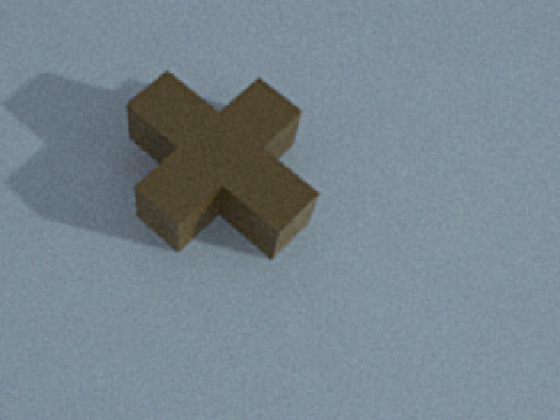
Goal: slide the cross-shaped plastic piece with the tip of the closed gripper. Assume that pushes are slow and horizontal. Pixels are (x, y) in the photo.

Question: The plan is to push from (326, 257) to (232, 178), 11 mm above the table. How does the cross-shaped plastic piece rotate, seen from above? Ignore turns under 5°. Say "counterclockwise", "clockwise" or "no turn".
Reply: no turn
